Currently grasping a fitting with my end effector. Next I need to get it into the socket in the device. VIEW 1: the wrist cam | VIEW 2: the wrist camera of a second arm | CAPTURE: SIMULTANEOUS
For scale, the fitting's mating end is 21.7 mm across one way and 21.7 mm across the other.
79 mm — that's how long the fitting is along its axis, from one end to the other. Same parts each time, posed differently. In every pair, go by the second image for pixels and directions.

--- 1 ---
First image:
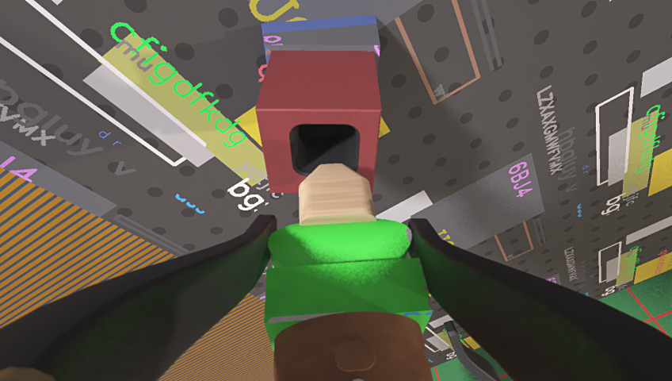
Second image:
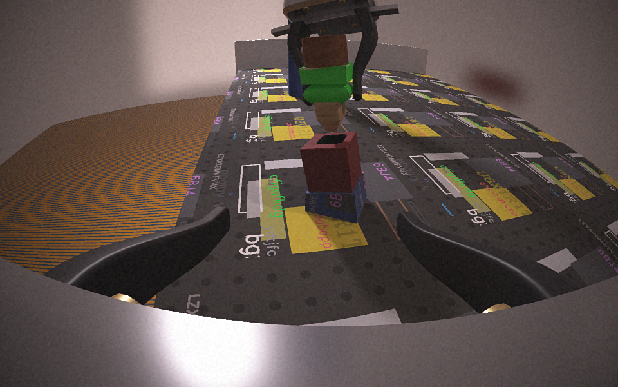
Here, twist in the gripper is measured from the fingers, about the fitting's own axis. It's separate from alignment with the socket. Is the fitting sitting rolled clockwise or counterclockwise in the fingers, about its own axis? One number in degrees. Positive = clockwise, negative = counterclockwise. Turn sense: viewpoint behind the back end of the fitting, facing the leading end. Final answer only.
0
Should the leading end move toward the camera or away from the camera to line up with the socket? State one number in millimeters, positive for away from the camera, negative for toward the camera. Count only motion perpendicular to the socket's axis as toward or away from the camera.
+2.6
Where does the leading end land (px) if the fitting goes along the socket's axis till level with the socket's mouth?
(334, 139)
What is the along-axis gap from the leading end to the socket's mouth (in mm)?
9.2 mm

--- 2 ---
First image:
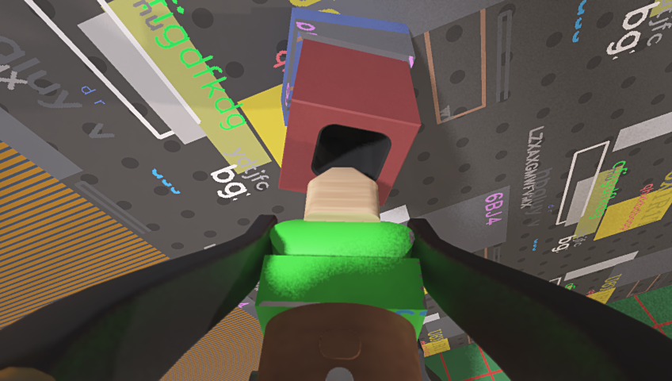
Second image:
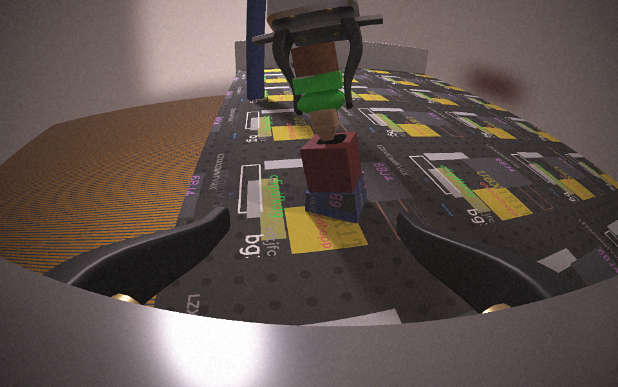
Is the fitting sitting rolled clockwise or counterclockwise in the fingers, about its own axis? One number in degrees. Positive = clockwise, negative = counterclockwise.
0
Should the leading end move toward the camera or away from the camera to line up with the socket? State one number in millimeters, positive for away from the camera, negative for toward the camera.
+6.7
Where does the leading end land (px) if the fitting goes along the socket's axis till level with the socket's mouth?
(328, 142)
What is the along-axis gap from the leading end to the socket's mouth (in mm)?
3.0 mm
